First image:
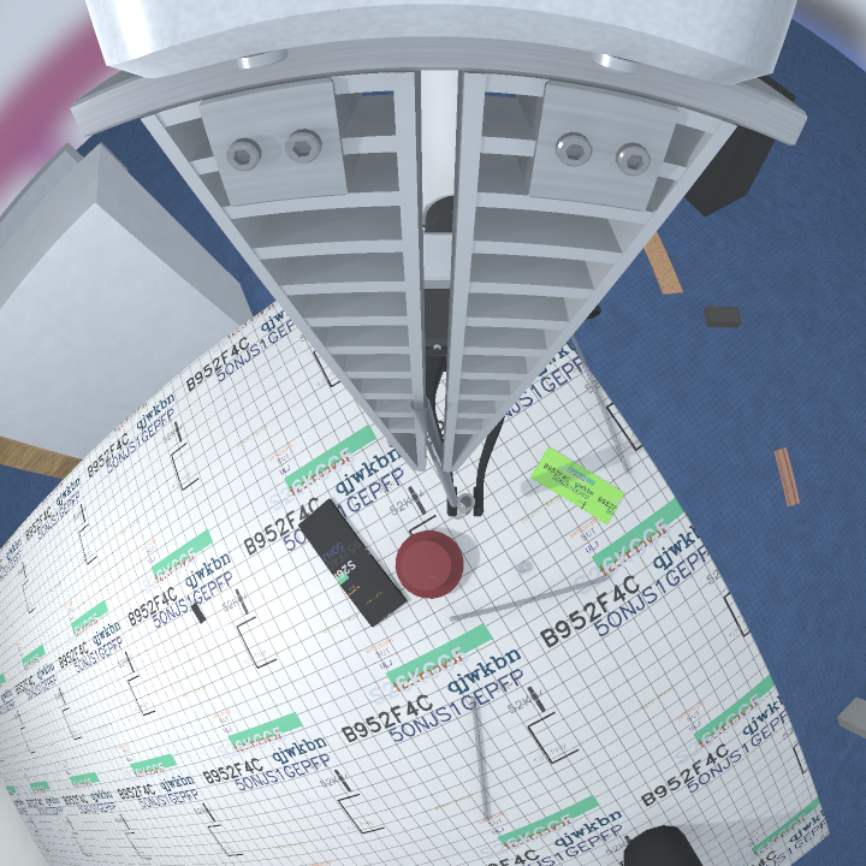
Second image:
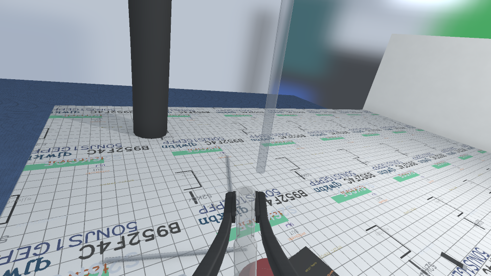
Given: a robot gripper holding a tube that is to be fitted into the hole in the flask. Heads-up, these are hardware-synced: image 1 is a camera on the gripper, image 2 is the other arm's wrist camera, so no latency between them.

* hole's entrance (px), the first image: [466, 501]
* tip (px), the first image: [454, 503]
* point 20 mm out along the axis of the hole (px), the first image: [469, 498]
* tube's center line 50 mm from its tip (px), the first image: [448, 485]
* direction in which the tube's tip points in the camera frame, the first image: [0.10, 0.31, 0.95]
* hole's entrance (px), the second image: [245, 191]
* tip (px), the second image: [260, 171]
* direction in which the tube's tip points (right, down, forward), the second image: [-0.10, 0.89, 0.45]
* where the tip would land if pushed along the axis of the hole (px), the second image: [259, 189]
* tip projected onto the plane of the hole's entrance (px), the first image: [453, 504]

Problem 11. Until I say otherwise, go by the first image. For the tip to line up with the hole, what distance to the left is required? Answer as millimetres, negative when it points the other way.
-7.3

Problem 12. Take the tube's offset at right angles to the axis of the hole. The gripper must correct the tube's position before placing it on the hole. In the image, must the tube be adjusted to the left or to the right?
To the right

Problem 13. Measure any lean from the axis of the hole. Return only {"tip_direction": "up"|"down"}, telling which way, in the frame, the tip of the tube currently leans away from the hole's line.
{"tip_direction": "down"}

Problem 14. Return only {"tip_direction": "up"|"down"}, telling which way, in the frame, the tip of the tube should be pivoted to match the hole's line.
{"tip_direction": "up"}

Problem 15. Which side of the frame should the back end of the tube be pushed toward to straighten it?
Right

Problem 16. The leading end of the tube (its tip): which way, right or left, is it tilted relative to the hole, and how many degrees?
Right, 5.6°

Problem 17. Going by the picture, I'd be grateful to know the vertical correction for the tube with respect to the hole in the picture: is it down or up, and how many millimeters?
Up, 1.6 mm

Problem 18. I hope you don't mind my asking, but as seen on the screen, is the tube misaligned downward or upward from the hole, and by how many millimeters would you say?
Downward, 1.6 mm

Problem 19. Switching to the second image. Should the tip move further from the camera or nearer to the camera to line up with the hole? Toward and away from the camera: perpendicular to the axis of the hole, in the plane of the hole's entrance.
nearer

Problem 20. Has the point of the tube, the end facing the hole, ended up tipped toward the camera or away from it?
Away from it

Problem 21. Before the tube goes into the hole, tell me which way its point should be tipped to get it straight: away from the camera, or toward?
Toward
